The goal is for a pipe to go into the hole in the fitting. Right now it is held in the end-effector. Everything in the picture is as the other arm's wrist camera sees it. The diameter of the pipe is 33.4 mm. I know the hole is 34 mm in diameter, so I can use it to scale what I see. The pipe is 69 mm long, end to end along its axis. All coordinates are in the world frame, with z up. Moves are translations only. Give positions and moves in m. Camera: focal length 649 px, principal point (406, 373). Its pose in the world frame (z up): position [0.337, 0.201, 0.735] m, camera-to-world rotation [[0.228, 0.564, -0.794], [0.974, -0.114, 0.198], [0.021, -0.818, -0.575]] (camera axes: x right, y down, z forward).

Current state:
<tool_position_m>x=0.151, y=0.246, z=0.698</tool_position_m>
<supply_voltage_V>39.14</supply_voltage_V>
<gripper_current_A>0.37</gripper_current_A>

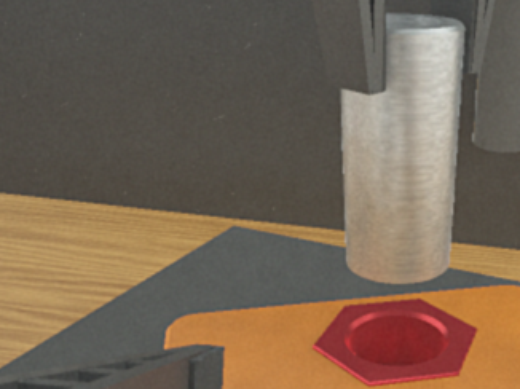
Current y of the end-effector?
0.246
